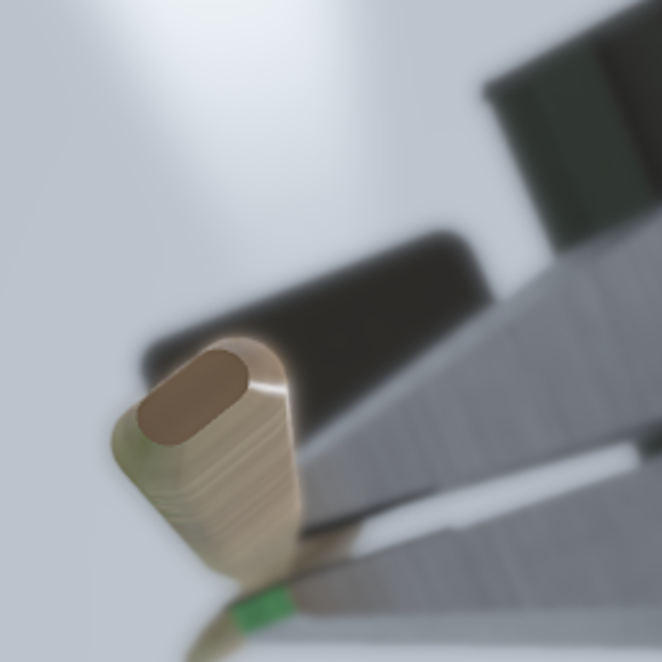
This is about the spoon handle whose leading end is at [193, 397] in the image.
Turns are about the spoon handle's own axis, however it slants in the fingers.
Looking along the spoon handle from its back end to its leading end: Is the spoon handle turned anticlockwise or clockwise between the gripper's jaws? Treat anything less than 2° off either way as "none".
Clockwise
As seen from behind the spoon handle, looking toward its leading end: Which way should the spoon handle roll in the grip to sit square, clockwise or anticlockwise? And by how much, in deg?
Anticlockwise, 19°
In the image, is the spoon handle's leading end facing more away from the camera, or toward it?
Toward
